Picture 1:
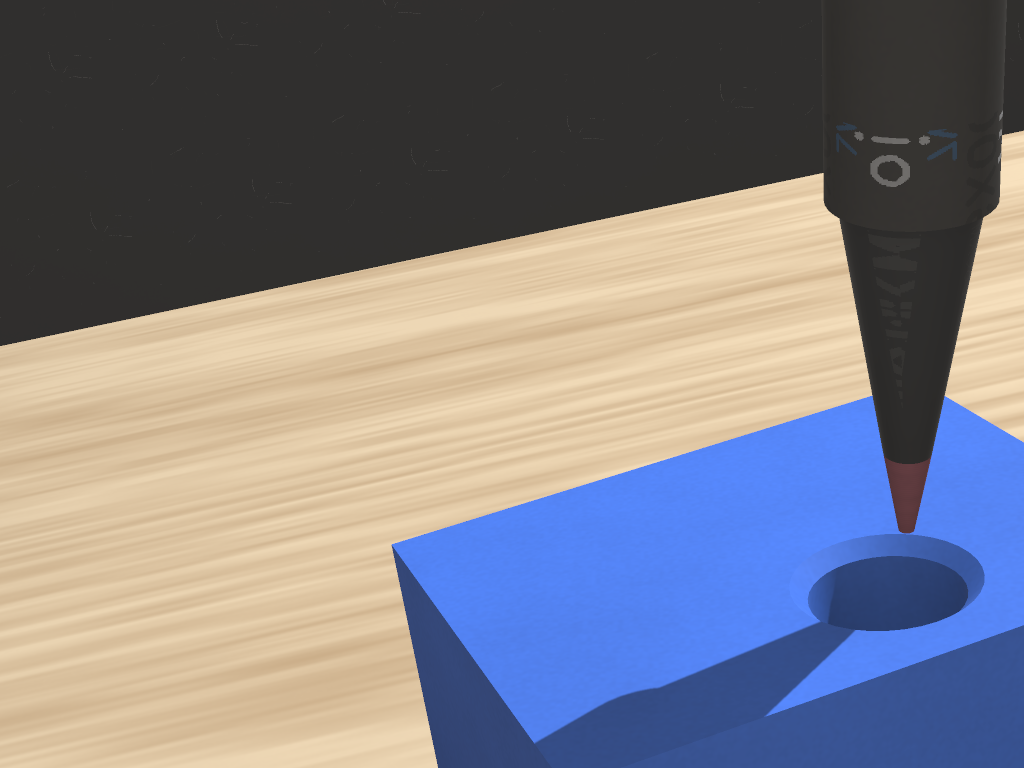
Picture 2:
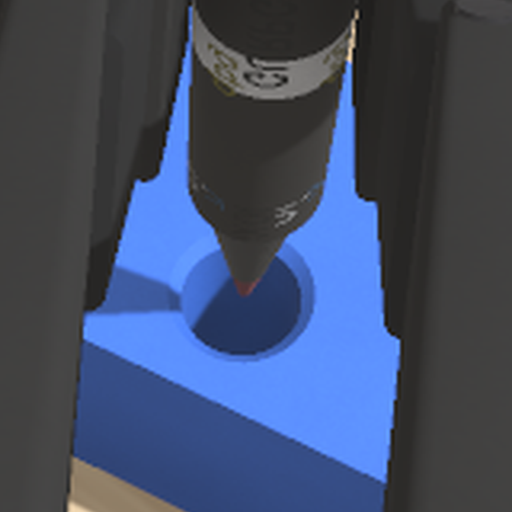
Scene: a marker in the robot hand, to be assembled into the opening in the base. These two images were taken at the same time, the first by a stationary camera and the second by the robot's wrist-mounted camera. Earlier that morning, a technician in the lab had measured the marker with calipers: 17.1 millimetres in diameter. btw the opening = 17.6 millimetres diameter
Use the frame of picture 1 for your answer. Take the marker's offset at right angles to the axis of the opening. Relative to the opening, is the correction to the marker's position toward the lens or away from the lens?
Away from the lens

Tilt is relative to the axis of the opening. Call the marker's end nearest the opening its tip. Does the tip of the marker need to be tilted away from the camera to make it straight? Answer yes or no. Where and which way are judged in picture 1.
no

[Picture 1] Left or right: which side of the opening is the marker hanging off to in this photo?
right

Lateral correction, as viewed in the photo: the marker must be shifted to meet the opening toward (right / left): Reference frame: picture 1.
Left

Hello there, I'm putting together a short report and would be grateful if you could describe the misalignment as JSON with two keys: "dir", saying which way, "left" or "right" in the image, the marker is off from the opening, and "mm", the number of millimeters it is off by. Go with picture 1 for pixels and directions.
{"dir": "right", "mm": 2.7}

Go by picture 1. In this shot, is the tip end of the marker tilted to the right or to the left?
It's tilted to the left.

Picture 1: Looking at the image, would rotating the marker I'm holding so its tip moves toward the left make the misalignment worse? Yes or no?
Yes

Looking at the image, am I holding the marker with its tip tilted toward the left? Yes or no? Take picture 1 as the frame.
Yes
